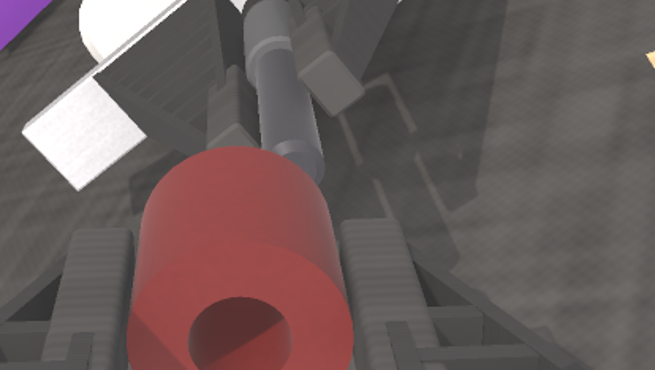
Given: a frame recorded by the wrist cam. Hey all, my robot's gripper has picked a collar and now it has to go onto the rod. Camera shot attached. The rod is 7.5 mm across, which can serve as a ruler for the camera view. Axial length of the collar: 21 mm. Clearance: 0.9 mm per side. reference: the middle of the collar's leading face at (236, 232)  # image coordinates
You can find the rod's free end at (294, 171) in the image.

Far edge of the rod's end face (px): (296, 191)
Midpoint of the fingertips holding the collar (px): (237, 258)
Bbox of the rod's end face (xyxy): [273, 151, 316, 191]
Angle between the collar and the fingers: 0°
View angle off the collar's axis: 27°
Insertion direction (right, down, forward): [-0.01, -0.35, 0.94]
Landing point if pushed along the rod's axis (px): (234, 165)
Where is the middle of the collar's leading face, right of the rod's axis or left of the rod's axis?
Left
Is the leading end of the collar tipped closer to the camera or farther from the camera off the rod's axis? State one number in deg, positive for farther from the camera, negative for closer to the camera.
-1
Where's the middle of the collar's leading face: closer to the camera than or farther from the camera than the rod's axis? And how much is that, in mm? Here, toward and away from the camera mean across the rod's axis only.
Closer, 1 mm
